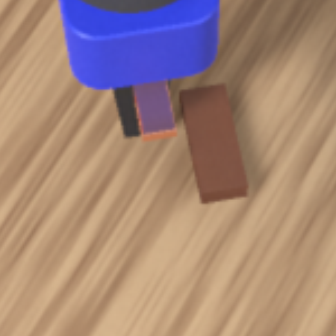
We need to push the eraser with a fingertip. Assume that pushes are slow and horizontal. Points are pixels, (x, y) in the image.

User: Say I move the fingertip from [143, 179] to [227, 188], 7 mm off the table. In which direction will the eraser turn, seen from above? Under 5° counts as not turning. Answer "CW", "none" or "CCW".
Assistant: CCW
